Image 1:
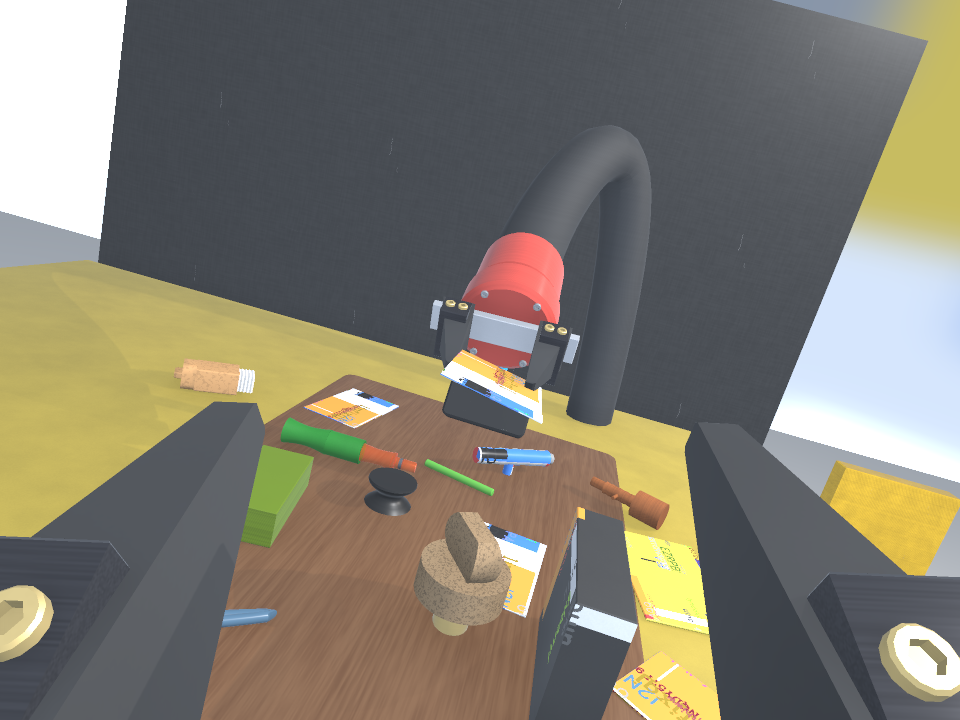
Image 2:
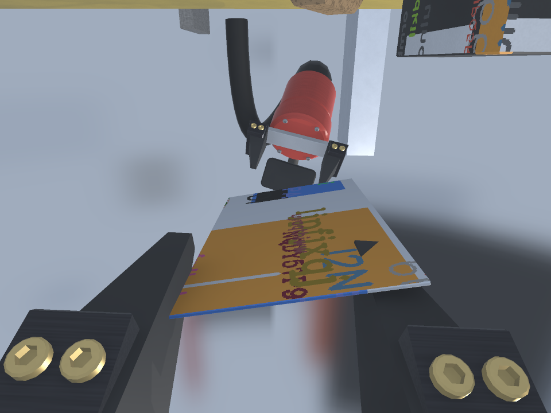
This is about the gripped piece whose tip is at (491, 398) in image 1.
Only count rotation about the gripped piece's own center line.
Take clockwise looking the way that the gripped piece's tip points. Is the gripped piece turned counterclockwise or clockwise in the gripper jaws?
Counterclockwise
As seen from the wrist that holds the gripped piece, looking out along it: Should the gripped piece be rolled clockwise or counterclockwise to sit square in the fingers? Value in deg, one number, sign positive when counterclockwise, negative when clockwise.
-12
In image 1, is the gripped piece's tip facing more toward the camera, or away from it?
Toward
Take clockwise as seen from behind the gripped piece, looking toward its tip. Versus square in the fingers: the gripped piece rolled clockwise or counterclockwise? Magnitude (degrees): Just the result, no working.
Counterclockwise, 12°
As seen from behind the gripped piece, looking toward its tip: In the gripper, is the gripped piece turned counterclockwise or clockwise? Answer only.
Counterclockwise
